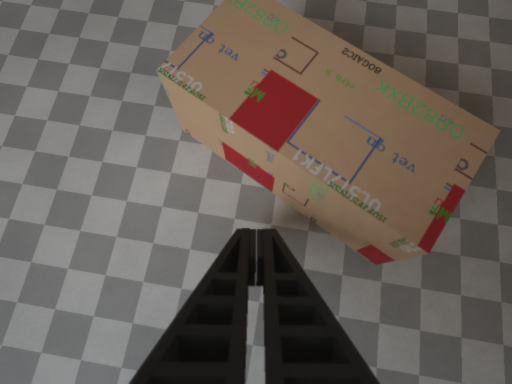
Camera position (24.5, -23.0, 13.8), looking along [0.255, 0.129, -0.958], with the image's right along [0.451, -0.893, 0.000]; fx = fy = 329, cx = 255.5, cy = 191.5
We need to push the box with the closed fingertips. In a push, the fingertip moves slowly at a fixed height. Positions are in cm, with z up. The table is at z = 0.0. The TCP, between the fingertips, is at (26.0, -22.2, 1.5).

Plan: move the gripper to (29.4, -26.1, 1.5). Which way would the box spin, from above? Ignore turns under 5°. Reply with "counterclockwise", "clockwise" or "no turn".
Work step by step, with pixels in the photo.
The push goes from (256, 242) to (386, 209).
In the photo, it goes mostly right.
The center of mass is at (312, 130). Projected to the push's height, it's at (309, 138).
The push's line passes below the center of mass.
Pushing right, below the center of mass, turns it counterclockwise.
Answer: counterclockwise

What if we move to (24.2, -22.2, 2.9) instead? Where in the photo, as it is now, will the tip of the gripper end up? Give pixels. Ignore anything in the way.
(230, 287)

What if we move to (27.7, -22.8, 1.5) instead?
(291, 210)

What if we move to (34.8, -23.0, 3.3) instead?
(378, 42)

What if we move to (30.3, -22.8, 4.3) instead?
(332, 119)
